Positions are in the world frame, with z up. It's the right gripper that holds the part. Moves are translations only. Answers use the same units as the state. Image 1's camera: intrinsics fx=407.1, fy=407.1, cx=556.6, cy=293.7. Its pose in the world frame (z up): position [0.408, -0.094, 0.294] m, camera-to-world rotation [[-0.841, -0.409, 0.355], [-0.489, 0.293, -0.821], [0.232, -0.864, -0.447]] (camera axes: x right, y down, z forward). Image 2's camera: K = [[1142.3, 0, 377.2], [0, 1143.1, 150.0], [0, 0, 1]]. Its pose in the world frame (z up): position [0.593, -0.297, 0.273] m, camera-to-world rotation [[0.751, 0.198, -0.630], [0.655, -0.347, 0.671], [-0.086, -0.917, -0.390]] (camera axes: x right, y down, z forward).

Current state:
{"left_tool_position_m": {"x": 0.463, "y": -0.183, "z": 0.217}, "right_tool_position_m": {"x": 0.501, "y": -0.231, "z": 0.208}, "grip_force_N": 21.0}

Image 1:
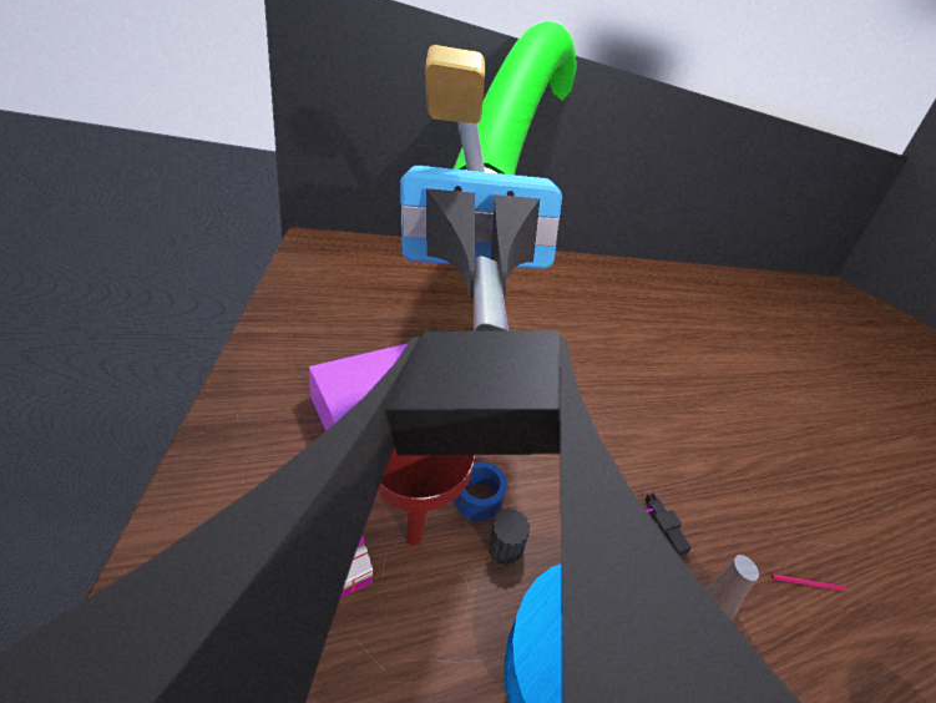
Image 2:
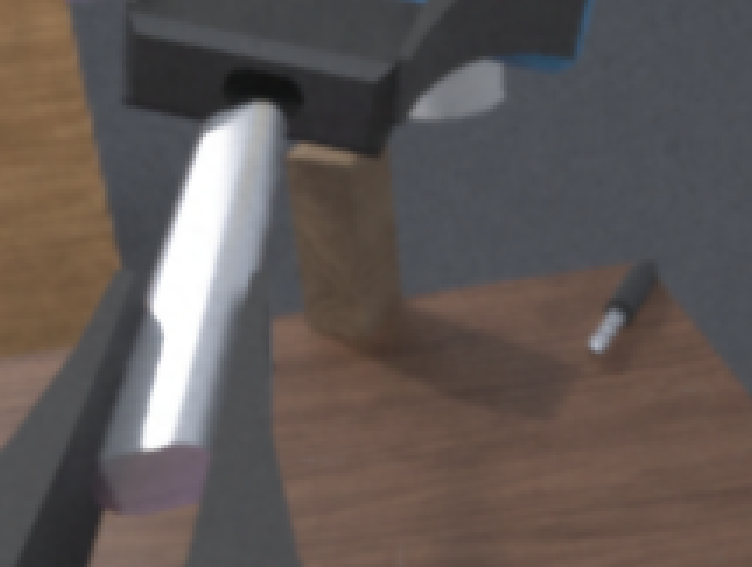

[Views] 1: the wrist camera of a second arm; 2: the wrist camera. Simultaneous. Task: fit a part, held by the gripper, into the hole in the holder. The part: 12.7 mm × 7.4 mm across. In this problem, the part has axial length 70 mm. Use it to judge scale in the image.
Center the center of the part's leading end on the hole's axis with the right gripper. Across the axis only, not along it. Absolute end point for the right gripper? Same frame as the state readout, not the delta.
{"x": 0.501, "y": -0.231, "z": 0.210}
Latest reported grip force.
21.0 N
